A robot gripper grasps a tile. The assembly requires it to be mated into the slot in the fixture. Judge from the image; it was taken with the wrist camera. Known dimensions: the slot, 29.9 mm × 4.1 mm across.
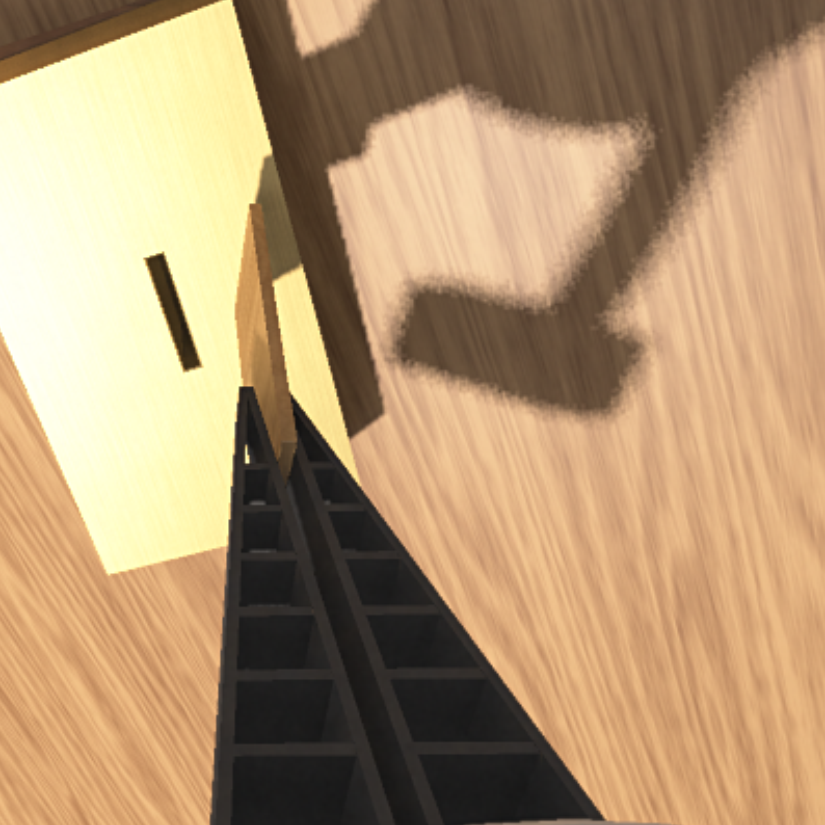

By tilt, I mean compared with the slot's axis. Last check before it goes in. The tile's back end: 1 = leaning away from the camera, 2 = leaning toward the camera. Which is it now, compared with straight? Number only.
1

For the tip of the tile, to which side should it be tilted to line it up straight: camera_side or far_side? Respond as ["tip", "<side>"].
["tip", "far_side"]

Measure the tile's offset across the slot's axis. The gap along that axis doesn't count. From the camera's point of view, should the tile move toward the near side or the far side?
Toward the far side.

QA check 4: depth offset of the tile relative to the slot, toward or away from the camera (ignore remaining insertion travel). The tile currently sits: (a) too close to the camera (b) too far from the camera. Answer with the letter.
a

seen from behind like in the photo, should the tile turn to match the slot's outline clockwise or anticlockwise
anticlockwise

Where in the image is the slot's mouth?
(174, 314)

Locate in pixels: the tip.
(246, 258)

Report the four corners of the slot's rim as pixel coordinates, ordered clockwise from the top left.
(145, 259), (163, 253), (201, 366), (184, 371)

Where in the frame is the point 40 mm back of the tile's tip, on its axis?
(263, 390)

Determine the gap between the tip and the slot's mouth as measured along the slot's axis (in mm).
7.8 mm

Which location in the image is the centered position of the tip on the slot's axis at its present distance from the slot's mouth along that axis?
(175, 328)

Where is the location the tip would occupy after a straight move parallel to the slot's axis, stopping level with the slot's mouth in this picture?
(243, 245)

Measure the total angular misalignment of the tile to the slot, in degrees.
16°
